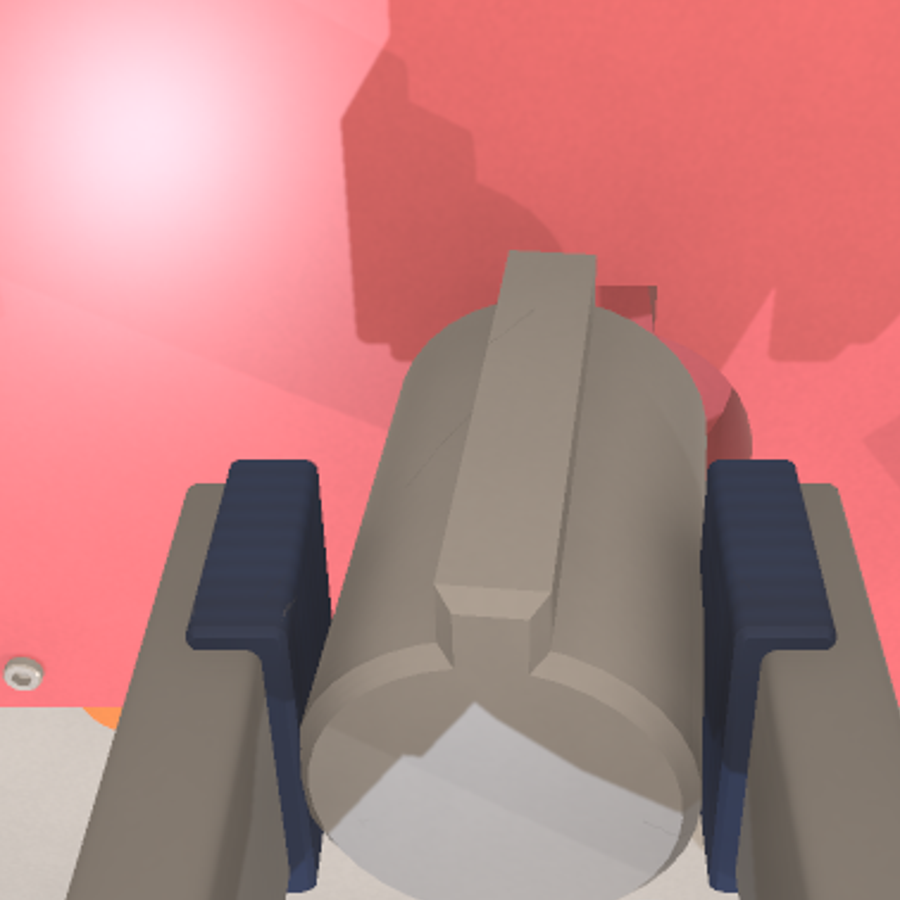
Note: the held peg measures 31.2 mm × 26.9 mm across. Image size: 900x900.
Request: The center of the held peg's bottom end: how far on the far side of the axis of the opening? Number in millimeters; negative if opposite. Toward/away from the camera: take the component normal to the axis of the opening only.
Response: -10

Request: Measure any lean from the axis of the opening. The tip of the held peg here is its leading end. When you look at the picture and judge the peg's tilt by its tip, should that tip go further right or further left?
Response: The tip should go further left.

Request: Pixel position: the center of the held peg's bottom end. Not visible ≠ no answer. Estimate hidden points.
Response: (551, 422)

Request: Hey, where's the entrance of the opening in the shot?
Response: (601, 455)

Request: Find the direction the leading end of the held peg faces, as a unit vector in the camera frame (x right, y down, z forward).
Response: [0.11, -0.58, 0.81]

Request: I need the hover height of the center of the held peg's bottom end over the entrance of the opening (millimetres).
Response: 8 mm

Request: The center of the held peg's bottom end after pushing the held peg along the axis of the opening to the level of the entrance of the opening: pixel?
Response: (550, 370)

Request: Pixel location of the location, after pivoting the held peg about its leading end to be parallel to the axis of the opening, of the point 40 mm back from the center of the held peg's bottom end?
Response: (561, 774)

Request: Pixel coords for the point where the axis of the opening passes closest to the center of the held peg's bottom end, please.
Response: (604, 509)
